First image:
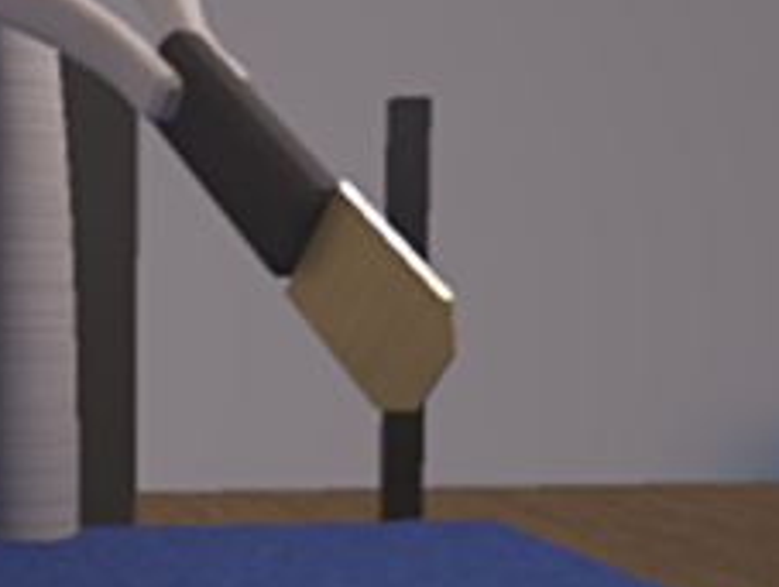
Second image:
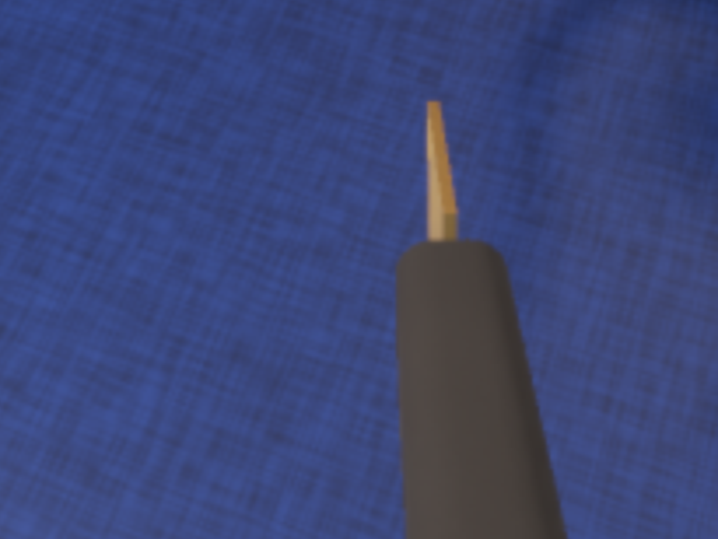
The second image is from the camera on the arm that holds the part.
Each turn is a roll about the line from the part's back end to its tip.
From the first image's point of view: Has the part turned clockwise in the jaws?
yes

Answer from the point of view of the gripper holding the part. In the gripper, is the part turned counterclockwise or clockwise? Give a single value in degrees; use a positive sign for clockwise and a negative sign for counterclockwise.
-3

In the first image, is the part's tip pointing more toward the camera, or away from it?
toward

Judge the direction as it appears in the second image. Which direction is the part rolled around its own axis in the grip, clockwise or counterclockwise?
counterclockwise
